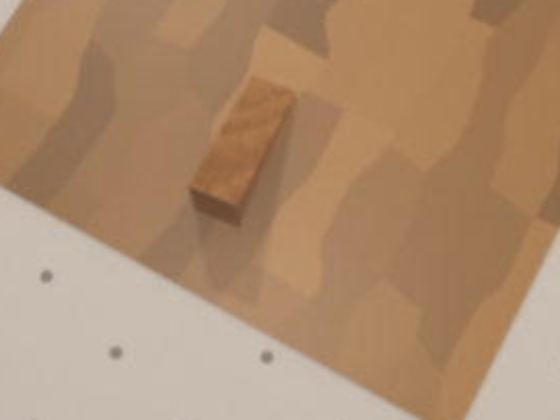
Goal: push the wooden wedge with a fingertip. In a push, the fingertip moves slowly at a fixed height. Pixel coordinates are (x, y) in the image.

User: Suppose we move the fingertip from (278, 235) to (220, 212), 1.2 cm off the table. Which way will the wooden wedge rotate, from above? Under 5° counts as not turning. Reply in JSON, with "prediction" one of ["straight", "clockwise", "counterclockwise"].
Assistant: {"prediction": "clockwise"}
